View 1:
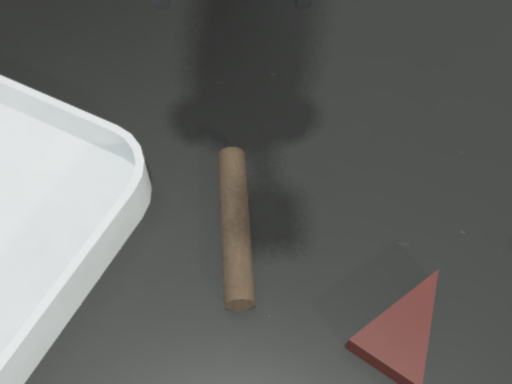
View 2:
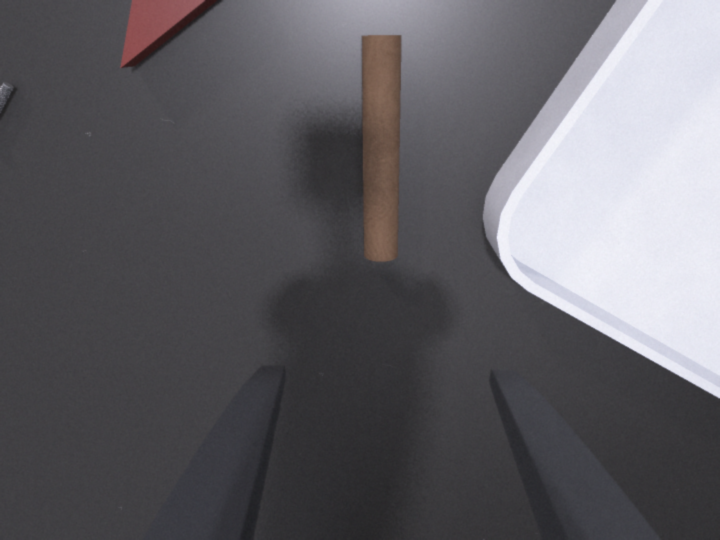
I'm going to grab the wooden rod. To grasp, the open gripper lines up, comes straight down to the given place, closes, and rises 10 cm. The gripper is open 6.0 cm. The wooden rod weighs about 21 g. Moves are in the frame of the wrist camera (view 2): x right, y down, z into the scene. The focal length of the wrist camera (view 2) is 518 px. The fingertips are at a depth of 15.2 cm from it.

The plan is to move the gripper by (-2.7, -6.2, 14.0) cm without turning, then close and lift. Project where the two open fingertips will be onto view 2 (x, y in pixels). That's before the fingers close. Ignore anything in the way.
(273, 213) and (379, 215)

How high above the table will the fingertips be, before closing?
1.0 cm

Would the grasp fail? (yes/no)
yes

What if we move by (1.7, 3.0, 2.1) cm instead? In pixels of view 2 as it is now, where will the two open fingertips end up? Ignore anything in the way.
(346, 449) and (526, 452)

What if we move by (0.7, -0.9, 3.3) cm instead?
(318, 326) and (486, 329)
